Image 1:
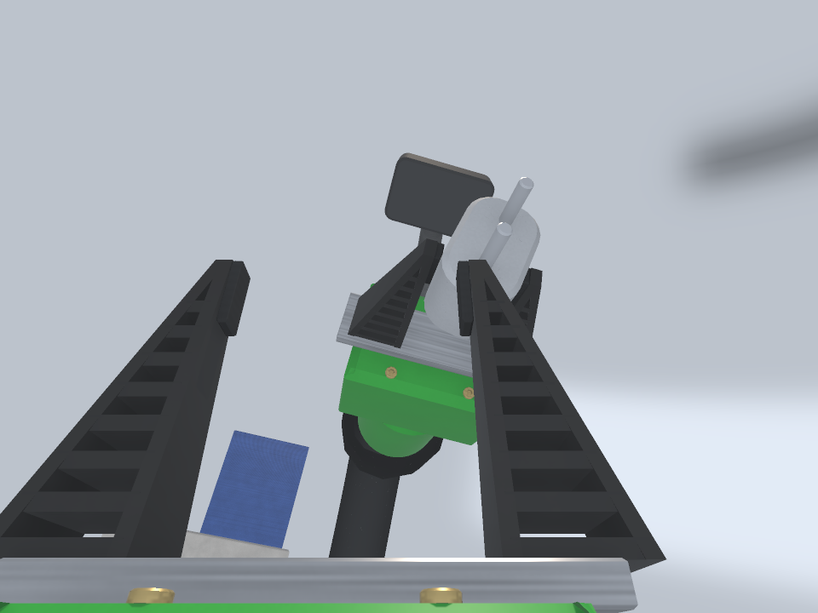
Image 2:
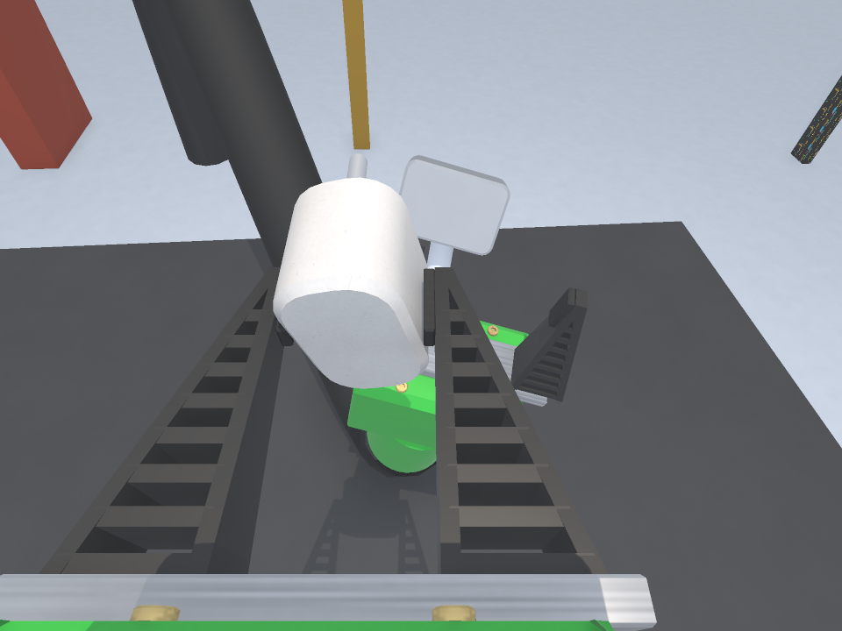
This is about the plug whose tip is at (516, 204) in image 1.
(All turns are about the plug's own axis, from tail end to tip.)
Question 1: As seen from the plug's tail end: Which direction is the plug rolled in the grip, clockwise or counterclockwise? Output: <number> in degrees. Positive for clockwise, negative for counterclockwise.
-13
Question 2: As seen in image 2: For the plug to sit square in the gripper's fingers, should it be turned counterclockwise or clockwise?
Clockwise
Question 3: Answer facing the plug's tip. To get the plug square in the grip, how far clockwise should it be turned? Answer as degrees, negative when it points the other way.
-13
